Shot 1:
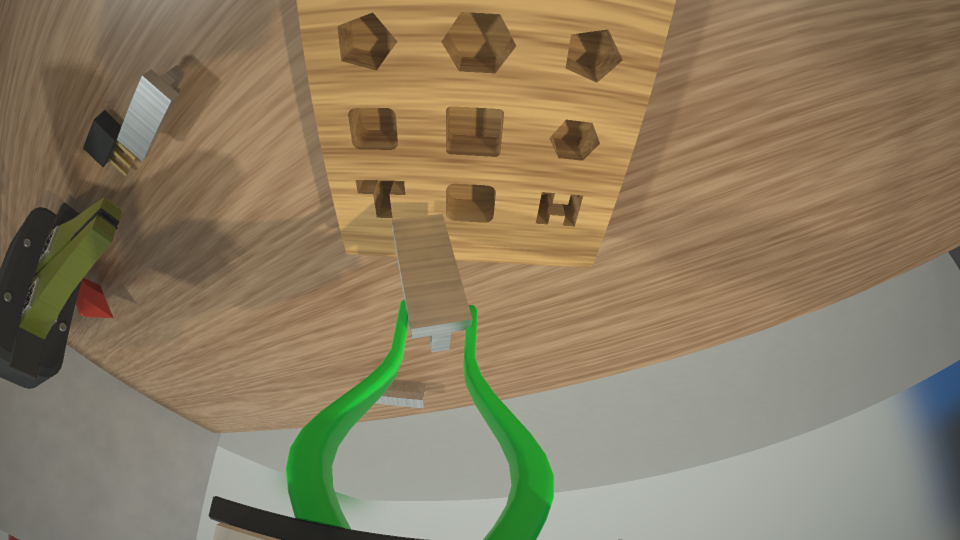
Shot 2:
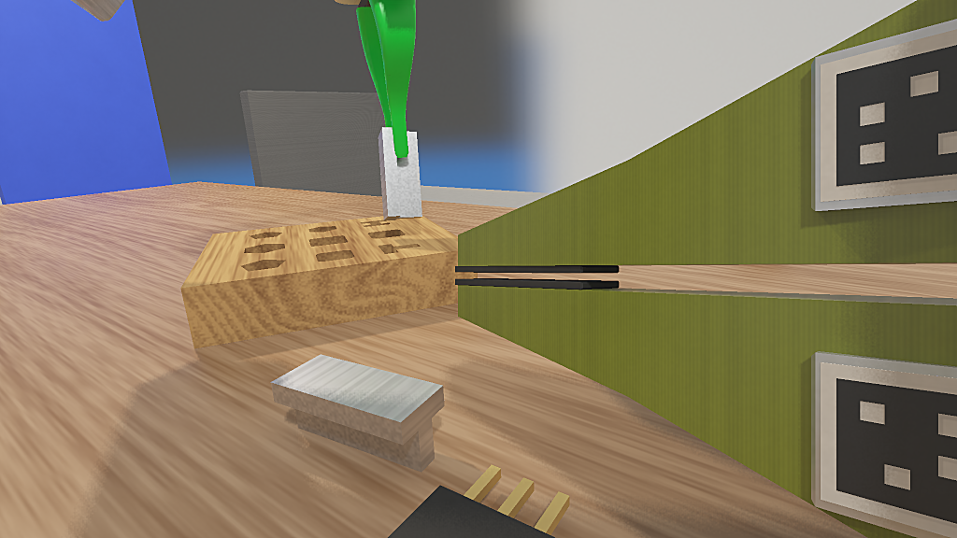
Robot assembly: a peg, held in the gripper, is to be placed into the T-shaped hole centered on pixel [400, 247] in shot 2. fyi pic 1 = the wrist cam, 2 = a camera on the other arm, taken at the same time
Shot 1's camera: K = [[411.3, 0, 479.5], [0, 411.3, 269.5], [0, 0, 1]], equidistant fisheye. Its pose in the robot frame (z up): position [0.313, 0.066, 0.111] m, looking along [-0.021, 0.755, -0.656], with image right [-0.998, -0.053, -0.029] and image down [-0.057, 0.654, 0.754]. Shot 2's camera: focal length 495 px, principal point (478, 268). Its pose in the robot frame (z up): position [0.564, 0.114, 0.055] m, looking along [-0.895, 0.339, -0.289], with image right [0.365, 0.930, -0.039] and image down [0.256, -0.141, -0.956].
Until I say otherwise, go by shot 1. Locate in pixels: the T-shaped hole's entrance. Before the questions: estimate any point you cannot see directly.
(382, 199)

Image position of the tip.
(417, 233)

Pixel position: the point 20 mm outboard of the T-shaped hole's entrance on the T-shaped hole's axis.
(369, 239)

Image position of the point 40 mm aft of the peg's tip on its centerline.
(440, 336)

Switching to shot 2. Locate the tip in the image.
(403, 217)

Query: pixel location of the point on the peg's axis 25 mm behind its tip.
(400, 165)

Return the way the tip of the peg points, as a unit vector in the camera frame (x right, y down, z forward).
[0.07, 1.00, -0.01]

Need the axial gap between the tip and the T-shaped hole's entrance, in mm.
10.6 mm

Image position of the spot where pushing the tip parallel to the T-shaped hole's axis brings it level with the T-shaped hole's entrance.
(405, 239)

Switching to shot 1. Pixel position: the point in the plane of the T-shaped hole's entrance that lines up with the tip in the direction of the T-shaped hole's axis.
(421, 213)

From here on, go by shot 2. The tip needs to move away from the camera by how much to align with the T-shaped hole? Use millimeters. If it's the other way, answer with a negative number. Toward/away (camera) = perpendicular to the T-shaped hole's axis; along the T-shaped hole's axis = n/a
-14.9

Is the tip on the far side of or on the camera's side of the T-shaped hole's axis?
Far side

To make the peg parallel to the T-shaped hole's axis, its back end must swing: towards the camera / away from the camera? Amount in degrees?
Towards, 17°

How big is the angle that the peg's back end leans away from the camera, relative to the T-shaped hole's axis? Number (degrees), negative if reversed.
17

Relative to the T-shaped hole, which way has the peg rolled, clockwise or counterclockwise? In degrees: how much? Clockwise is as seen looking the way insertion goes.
Clockwise, 3°

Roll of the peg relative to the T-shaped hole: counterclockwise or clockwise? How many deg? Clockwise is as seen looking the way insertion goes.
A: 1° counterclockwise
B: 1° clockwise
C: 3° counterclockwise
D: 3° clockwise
D
